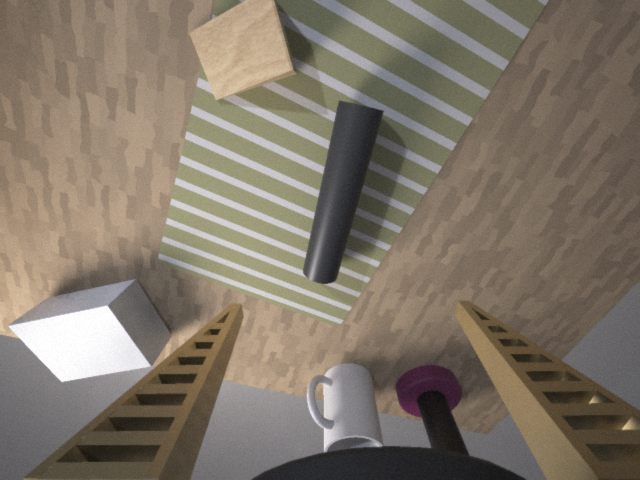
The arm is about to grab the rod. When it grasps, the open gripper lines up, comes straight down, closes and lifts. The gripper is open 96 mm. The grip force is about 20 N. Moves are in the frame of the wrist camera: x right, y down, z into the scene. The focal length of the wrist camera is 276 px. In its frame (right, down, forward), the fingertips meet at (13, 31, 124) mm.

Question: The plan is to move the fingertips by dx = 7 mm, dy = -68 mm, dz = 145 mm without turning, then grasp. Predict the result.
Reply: It's held firmly, and lifts cleanly.
